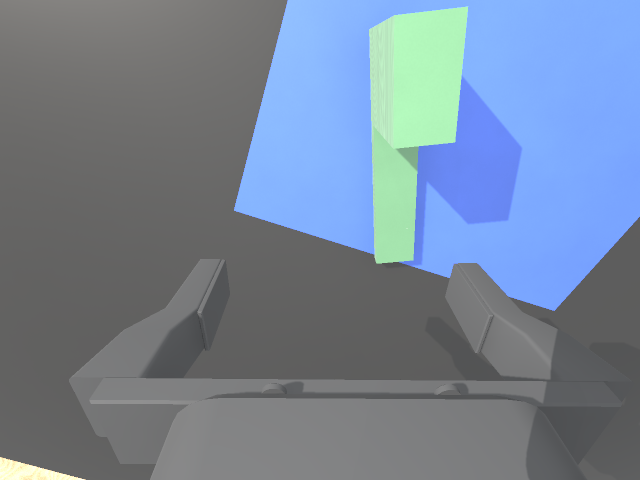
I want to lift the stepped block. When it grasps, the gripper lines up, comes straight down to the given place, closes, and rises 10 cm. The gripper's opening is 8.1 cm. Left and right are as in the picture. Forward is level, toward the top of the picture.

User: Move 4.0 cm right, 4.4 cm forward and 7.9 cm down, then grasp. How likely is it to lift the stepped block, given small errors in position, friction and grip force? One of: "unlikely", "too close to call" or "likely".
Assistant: likely

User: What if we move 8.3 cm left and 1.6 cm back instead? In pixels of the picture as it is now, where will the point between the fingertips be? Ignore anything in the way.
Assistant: (124, 314)

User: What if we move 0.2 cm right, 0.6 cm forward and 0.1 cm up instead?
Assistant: (345, 266)

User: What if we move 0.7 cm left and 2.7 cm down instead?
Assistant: (319, 242)

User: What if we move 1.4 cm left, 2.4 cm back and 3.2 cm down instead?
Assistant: (305, 280)
